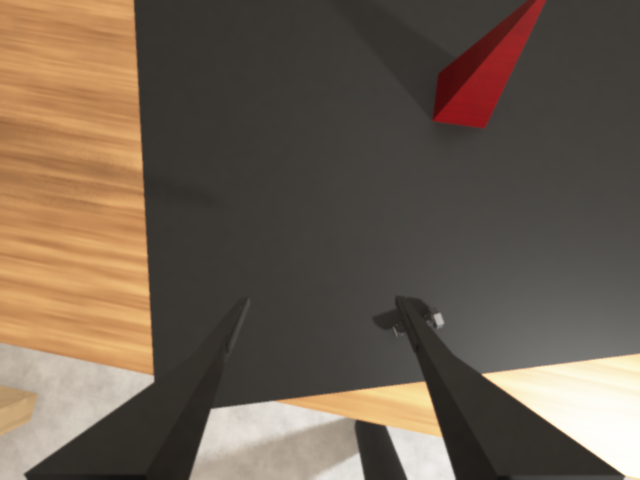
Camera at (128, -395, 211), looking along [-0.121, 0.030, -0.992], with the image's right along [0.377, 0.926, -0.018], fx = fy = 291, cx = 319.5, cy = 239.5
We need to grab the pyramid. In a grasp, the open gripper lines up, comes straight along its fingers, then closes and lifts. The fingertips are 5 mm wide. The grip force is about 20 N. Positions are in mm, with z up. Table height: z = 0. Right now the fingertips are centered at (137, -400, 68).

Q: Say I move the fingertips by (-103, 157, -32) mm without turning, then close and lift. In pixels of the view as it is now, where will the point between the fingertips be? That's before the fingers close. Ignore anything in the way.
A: (485, 54)

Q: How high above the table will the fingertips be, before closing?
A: 36 mm

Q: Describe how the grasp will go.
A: It's held firmly, and lifts cleanly.

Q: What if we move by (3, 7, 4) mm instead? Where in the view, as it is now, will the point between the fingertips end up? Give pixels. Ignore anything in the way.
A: (338, 300)

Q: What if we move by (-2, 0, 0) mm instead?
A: (320, 294)

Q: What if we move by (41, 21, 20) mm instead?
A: (408, 380)

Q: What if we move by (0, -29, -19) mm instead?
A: (273, 317)
